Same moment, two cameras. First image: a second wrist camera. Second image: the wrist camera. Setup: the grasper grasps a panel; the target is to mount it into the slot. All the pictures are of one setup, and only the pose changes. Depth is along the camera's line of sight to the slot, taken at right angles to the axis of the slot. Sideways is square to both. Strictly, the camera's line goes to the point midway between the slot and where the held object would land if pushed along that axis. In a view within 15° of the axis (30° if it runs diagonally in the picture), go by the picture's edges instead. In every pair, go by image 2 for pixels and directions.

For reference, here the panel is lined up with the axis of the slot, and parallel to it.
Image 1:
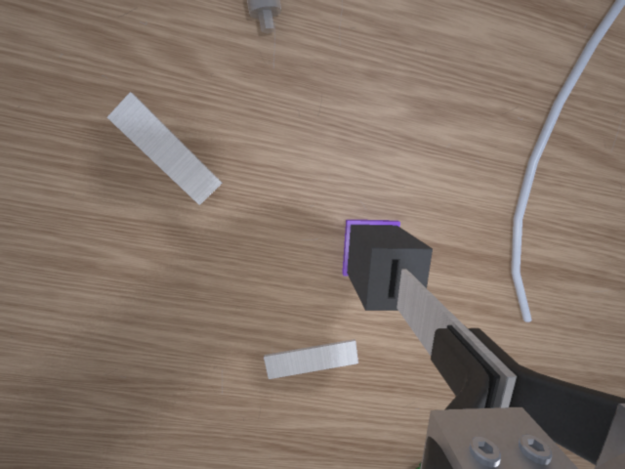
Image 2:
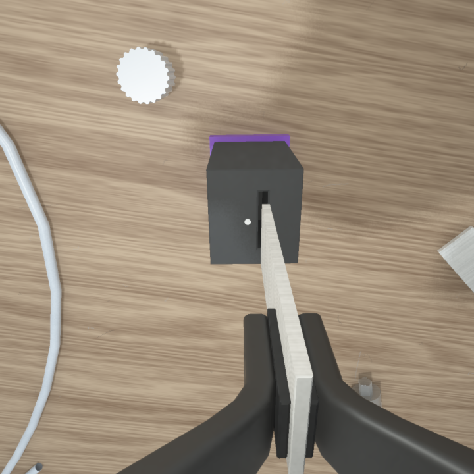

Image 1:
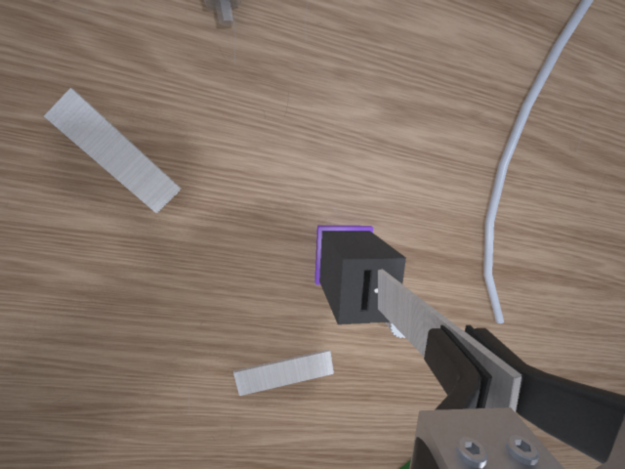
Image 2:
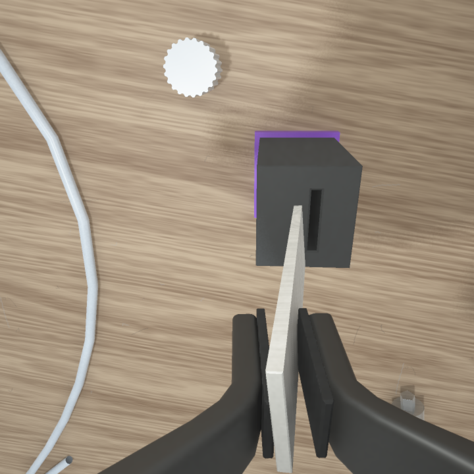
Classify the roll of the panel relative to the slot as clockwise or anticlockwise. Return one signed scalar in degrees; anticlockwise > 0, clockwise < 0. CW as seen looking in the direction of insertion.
6
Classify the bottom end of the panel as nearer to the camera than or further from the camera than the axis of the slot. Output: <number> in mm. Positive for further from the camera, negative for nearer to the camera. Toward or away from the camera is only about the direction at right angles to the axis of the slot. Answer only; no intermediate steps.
1
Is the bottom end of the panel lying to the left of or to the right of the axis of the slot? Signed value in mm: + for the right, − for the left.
-5
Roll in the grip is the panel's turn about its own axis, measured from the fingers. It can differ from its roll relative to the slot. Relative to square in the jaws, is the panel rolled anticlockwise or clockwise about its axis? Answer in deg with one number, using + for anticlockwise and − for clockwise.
6
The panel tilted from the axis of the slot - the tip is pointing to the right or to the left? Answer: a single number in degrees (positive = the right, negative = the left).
7

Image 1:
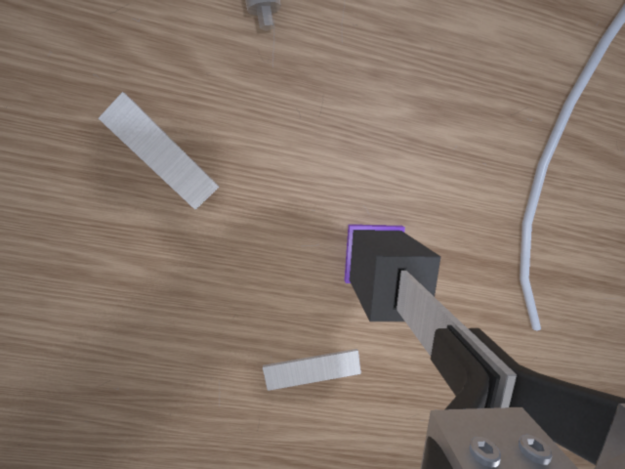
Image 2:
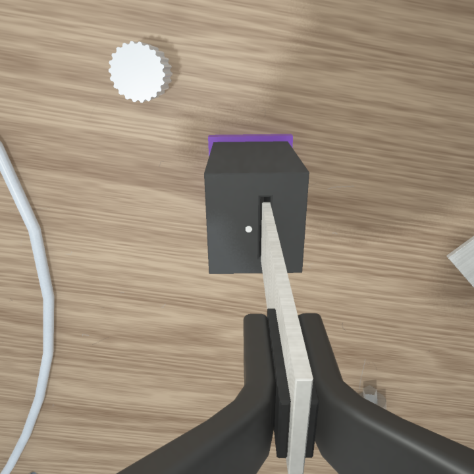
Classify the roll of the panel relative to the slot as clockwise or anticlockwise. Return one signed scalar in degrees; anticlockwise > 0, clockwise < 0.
0
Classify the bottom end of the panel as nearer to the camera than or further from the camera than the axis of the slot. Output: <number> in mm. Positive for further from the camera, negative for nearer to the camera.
0
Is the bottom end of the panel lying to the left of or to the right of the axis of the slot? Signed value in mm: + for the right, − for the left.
0
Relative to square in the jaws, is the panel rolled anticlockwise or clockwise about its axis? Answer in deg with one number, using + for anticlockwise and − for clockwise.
0
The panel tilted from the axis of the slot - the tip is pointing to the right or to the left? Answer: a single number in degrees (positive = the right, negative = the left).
0

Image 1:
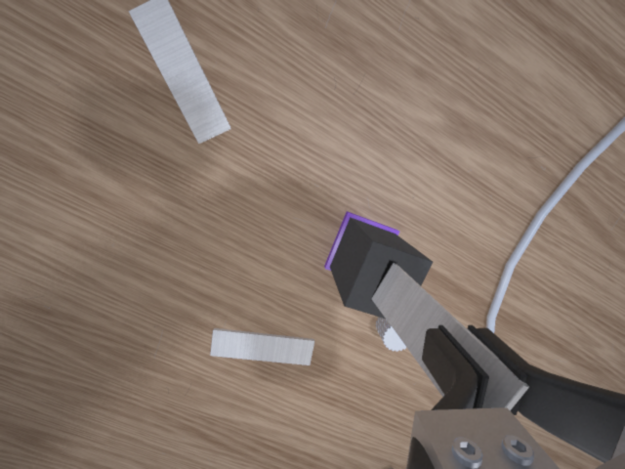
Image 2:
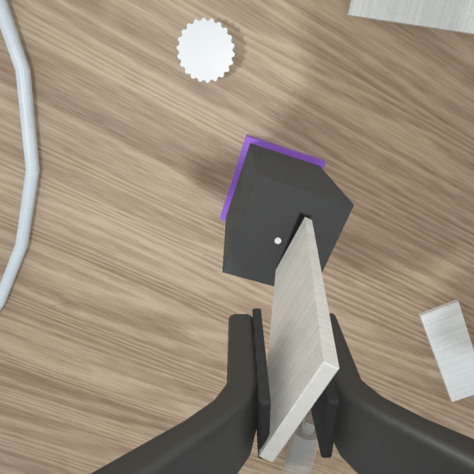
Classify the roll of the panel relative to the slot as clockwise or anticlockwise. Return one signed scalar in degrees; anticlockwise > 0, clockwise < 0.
-6
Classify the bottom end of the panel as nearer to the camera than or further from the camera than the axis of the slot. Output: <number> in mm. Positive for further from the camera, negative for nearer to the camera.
0
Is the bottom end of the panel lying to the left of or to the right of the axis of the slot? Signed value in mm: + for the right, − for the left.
0
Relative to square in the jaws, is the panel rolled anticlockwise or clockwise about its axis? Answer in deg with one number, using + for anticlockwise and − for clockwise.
-25
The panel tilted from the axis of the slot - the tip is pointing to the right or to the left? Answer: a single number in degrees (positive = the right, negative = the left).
6

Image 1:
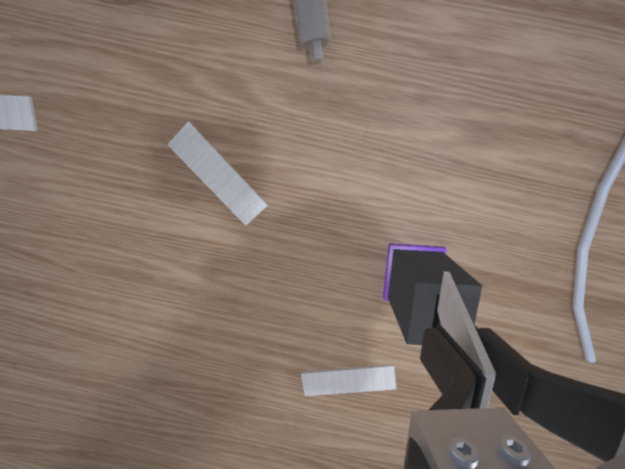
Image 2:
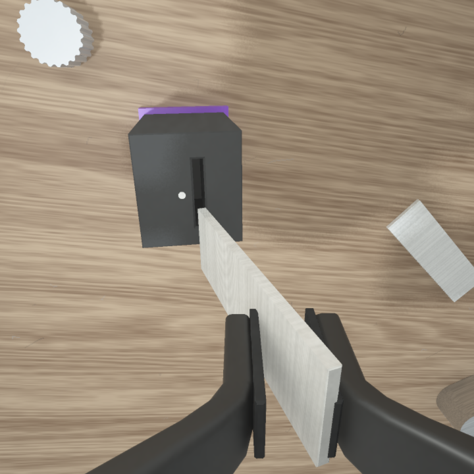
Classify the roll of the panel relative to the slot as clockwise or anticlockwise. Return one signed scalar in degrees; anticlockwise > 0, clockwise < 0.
0
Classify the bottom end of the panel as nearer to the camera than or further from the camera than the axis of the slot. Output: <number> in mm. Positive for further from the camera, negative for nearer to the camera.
13
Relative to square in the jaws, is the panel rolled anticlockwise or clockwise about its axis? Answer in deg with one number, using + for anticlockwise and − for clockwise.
0
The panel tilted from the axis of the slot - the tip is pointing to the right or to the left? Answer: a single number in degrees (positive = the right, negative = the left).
-12

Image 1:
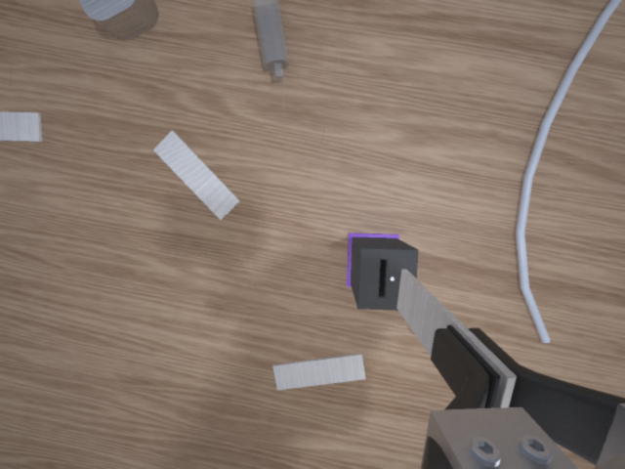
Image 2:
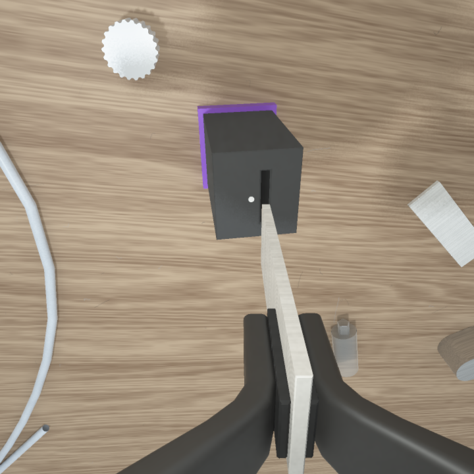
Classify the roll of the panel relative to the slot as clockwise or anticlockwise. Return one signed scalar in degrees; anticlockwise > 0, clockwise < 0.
-1
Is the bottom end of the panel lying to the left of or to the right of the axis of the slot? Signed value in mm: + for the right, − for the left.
-4
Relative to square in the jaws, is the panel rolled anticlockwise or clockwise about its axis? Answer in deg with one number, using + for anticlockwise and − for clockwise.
0
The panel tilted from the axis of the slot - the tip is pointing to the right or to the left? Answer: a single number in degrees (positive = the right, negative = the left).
4
